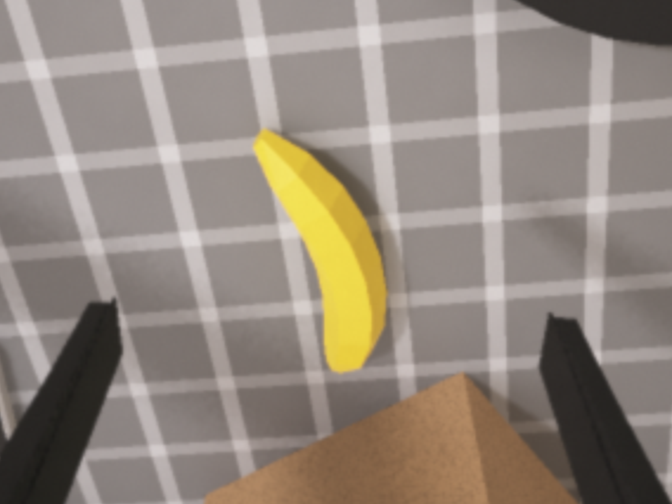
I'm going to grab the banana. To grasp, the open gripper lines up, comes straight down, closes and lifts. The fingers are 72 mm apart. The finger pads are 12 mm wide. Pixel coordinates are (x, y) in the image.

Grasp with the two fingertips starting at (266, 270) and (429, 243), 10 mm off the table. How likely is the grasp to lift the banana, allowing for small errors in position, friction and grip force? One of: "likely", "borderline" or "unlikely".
likely
